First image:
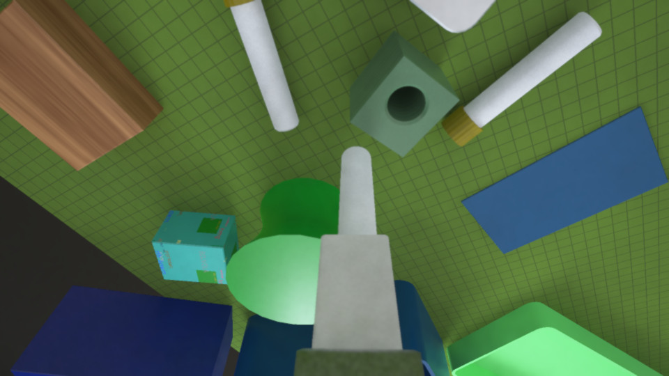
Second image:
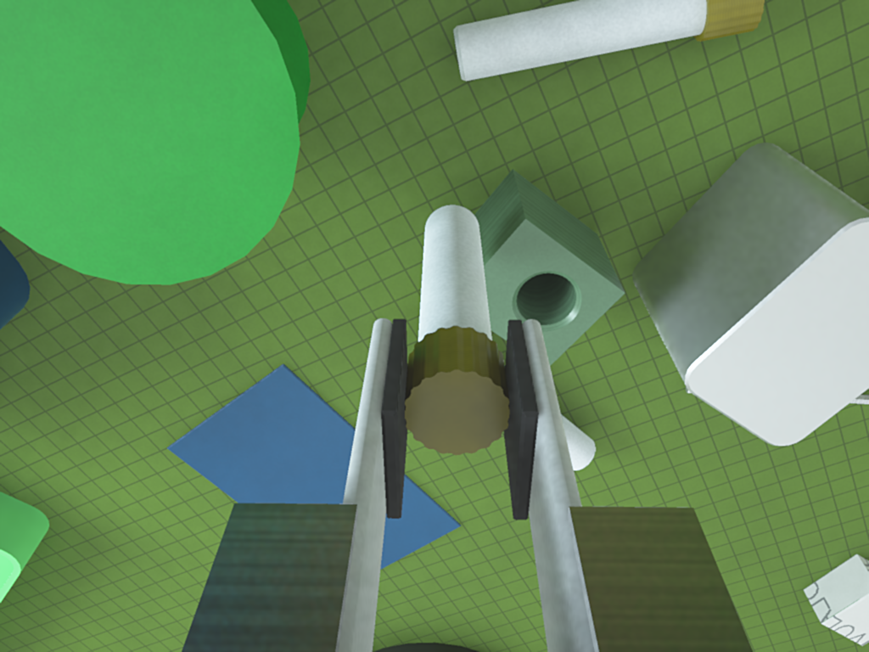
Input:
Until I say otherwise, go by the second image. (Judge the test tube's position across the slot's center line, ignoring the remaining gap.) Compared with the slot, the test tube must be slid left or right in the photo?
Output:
Right
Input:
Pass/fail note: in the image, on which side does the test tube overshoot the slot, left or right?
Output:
Left
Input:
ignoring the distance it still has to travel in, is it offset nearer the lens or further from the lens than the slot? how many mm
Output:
nearer the lens, 25 mm
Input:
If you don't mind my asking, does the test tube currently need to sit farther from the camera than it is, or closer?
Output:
farther
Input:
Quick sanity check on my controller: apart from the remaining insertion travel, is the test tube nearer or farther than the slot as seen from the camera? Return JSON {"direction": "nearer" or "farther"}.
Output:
{"direction": "nearer"}
